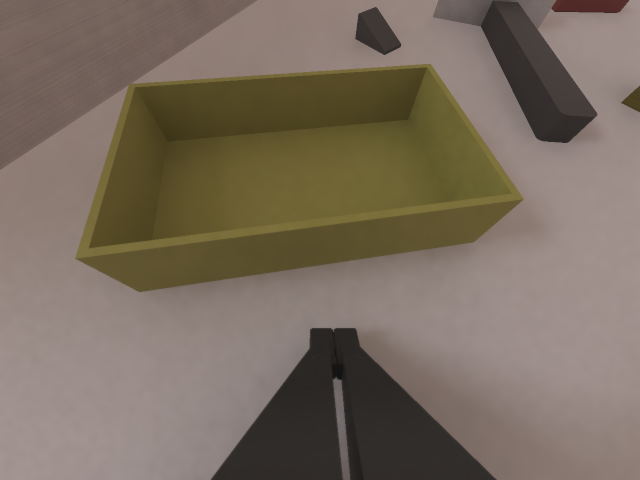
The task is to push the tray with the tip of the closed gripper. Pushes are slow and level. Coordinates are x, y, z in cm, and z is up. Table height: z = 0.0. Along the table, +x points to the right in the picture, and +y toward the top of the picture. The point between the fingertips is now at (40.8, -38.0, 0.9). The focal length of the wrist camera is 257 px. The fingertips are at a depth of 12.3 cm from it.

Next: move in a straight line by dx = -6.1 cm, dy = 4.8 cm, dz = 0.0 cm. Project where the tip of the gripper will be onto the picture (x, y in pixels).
(222, 244)

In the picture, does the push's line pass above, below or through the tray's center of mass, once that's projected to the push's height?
Below it

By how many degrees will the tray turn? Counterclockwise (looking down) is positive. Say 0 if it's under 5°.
-11

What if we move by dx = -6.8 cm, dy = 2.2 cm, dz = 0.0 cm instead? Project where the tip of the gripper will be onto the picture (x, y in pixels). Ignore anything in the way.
(200, 288)
